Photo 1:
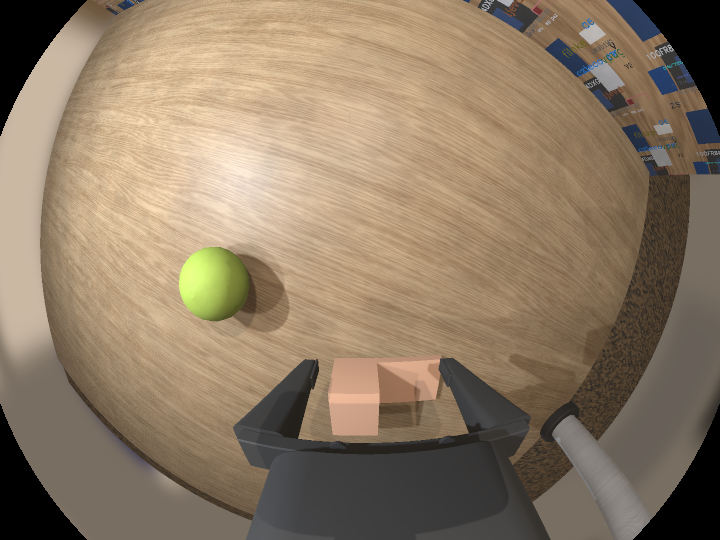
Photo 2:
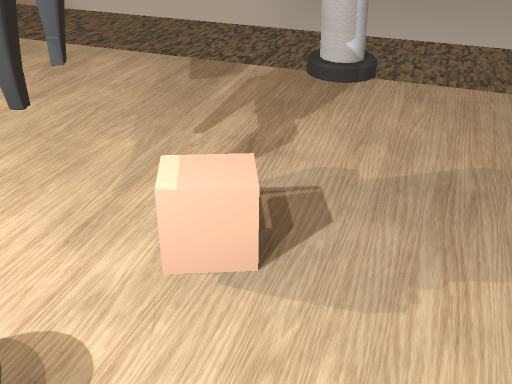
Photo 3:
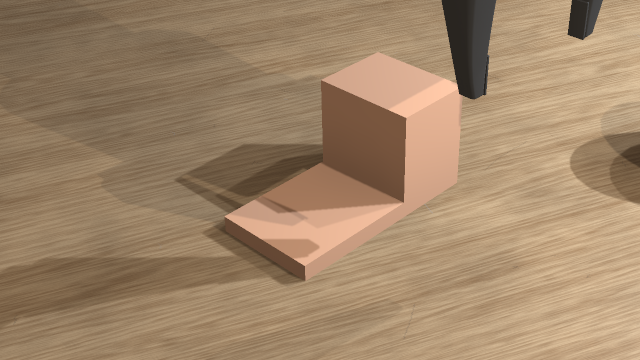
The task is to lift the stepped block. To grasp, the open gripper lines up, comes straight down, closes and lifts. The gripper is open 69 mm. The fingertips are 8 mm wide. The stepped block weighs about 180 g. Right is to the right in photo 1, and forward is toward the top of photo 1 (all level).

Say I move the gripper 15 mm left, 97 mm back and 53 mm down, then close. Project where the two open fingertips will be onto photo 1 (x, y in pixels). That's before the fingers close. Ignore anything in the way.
(320, 415) and (393, 416)

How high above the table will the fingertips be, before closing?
57 mm

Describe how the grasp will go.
It's held firmly, and lifts cleanly.
